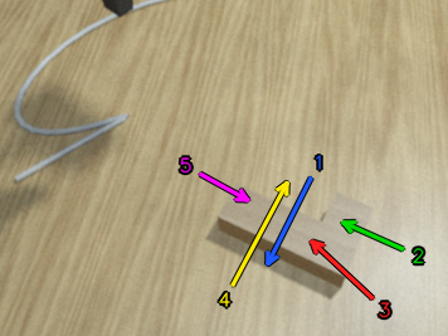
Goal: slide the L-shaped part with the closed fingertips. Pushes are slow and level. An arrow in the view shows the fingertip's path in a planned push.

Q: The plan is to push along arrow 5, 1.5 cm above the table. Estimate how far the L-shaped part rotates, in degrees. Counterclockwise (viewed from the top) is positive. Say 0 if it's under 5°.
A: 0
